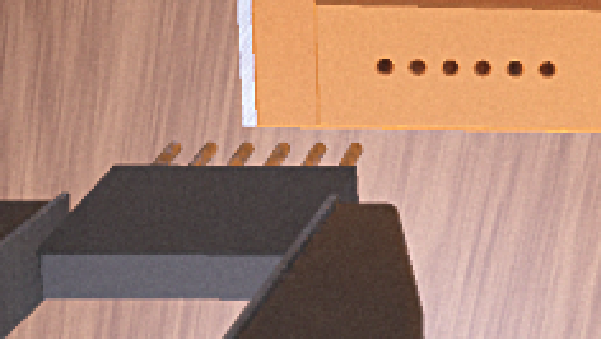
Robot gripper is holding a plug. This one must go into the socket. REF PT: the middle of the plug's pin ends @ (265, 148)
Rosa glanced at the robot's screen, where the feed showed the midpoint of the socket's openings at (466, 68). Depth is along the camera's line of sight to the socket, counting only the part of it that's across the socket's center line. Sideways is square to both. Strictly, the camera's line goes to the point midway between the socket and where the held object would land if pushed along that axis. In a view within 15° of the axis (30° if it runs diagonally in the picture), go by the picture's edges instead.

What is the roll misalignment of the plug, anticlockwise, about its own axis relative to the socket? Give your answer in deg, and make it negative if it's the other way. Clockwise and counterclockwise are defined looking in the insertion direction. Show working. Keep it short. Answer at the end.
Across its leading end, its midline runs from (169, 147) to (361, 148)
Matched to the socket, that would run from (169, 143) to (361, 153)
So it's rolled about 3° anticlockwise
Answer: 3

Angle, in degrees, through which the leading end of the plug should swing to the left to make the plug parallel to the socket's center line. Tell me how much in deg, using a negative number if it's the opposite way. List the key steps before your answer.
Leading end at (265, 148)
20 mm back along its center line: (185, 260)
If it were straight, that would be at (203, 271)
The difference has a component of 21.1 px to the left
At about 12.48 px/mm, that's 21.1 / 12.48 = 1.7 mm
Its tail end leans asin(1.7 / 20) = 5° that way, so its leading end points to the right
Answer: 5

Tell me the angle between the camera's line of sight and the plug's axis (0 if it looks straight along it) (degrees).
32°

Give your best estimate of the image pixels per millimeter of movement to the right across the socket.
9.2

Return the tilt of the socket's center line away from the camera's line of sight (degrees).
27°

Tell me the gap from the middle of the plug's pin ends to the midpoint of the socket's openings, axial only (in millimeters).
17.0 mm

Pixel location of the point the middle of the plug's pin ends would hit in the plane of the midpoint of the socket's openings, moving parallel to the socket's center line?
(305, 68)
